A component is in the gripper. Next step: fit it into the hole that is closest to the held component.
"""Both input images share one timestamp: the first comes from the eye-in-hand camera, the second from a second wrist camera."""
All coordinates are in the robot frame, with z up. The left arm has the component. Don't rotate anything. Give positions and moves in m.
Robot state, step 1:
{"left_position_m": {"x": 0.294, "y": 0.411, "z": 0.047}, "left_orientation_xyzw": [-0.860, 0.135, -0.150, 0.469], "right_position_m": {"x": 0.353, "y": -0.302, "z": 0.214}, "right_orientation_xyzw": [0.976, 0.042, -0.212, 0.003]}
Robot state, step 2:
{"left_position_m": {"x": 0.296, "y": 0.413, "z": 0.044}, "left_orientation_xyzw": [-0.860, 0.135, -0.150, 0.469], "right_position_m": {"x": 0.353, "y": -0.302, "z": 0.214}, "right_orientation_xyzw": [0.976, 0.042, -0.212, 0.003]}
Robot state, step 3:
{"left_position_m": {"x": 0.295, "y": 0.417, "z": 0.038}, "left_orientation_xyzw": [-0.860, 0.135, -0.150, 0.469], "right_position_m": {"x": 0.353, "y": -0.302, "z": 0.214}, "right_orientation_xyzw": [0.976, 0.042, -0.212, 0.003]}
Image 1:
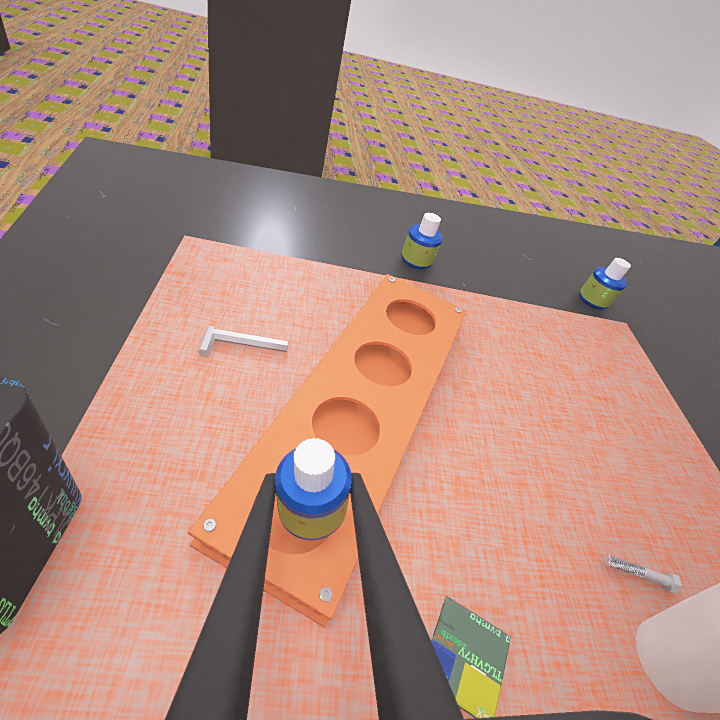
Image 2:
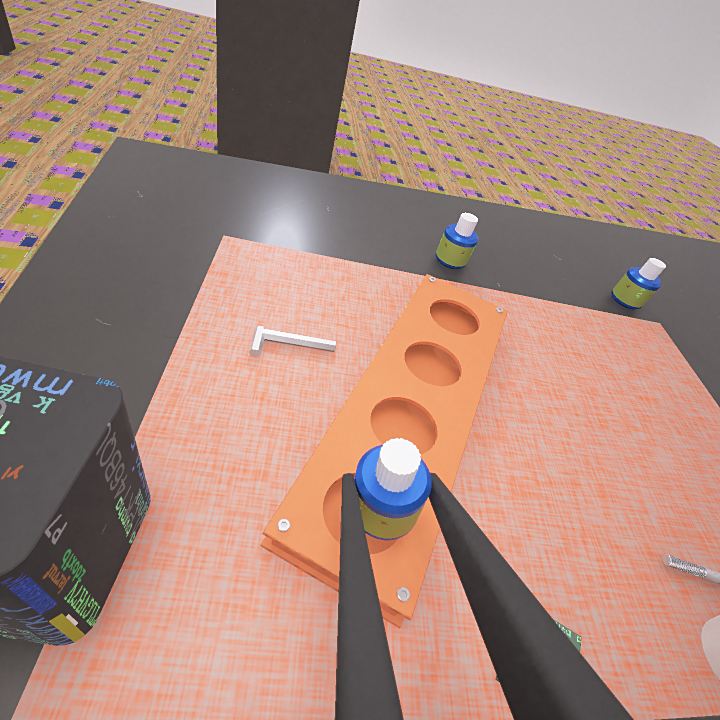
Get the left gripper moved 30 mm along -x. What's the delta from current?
{"x": -0.030, "y": 0.000, "z": 0.000}
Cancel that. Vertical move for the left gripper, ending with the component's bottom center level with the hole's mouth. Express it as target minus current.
{"x": 0.000, "y": 0.000, "z": -0.007}
